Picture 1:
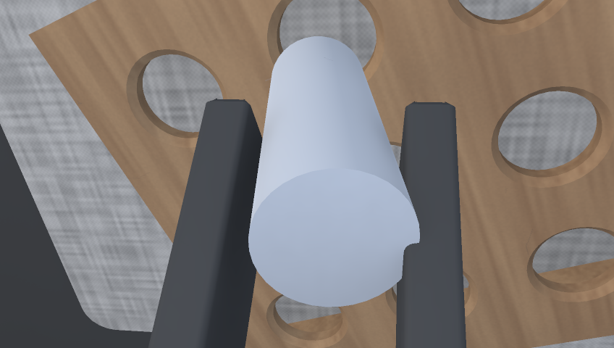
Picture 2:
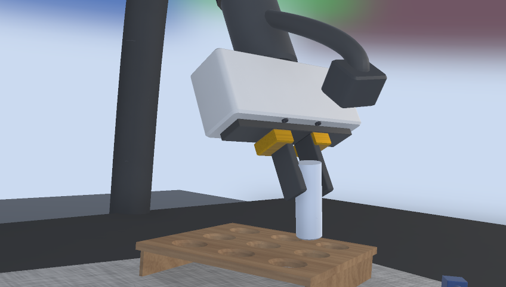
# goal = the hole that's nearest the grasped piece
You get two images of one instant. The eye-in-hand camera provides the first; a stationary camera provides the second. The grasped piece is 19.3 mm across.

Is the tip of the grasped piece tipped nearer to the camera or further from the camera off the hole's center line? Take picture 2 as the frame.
Further
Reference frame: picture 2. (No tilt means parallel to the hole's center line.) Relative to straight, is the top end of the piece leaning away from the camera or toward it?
It leans 8.0 degrees toward the camera.
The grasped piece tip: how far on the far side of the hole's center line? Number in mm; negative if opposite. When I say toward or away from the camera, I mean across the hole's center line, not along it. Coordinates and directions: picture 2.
+3.5
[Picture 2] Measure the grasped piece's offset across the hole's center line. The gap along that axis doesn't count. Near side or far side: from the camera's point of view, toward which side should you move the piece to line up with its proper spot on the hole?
Near side
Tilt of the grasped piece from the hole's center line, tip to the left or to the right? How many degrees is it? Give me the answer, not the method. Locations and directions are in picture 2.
Right, 5.0 deg
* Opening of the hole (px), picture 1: (324, 42)
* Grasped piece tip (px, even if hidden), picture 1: (317, 81)
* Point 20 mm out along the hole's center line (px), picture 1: (313, 74)
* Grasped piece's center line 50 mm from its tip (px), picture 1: (331, 216)
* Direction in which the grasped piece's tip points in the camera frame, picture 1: [-0.02, -0.49, 0.87]
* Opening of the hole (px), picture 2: (312, 253)
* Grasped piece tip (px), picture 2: (309, 236)
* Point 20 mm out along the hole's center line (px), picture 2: (314, 226)
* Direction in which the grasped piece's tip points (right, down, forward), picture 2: [0.03, 0.99, 0.16]
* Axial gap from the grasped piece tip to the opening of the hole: 11.7 mm
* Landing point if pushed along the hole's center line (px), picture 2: (308, 252)
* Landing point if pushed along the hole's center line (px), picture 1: (323, 62)
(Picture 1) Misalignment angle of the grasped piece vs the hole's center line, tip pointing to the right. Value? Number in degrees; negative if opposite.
-7.9
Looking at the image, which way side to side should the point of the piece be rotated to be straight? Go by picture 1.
Right
